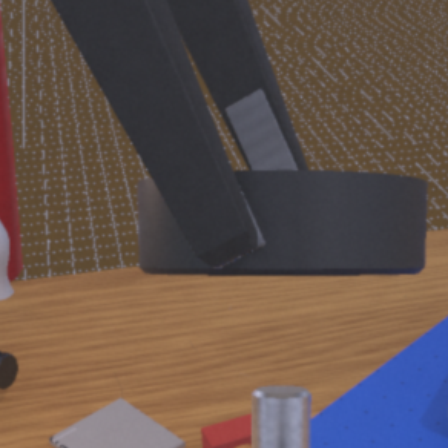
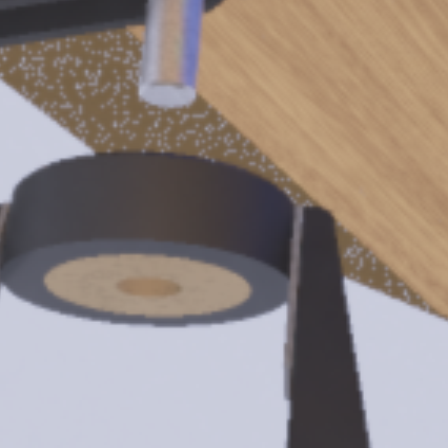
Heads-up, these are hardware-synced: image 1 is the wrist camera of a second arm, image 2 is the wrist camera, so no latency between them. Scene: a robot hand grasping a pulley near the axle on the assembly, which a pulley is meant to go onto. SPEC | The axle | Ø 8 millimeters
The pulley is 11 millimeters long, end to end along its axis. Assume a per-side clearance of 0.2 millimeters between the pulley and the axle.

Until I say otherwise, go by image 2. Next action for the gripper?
It's lined up and straight, so guide it straight on.
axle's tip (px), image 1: (281, 389)
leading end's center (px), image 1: (281, 273)
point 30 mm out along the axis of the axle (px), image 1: (282, 158)
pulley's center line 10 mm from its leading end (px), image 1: (281, 195)
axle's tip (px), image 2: (166, 96)
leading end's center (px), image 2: (156, 203)
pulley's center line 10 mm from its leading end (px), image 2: (149, 277)
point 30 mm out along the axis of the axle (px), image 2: (146, 313)
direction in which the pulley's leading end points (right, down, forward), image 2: [0.00, -0.87, 0.49]
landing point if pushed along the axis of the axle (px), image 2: (166, 96)
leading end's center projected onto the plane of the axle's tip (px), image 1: (281, 389)
